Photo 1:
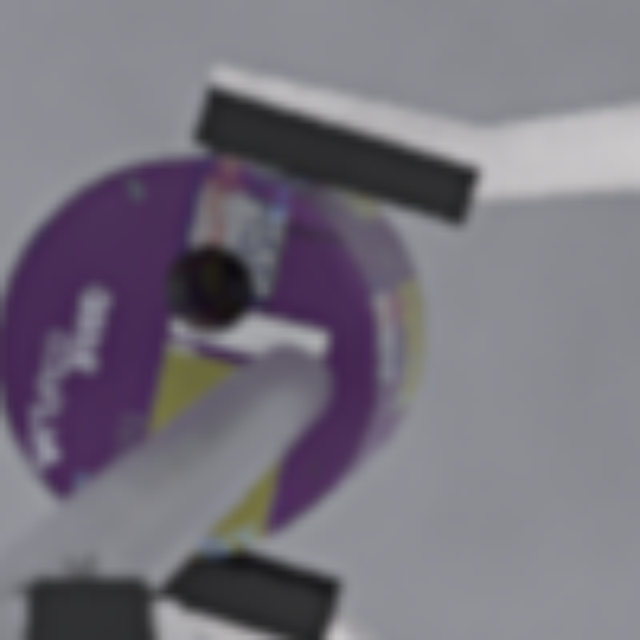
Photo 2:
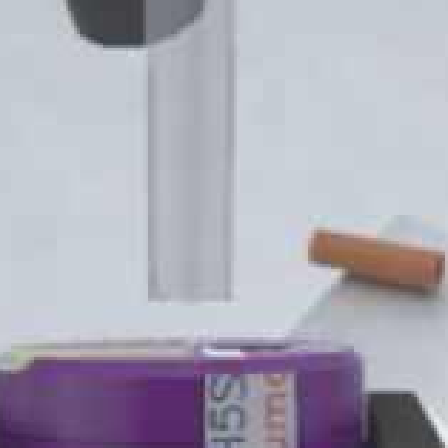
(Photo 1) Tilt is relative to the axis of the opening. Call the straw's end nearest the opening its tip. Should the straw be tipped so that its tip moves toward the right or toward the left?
Its tip should move toward the right.

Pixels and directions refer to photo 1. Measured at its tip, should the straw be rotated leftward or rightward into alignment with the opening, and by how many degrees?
Rightward, 3°

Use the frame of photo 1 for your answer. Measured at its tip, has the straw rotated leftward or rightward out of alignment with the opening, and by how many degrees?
Leftward, 3°

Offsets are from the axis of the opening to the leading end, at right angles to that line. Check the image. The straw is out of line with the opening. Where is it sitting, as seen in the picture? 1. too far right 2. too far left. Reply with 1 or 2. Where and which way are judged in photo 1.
1

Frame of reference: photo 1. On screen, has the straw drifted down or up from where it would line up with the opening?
Down
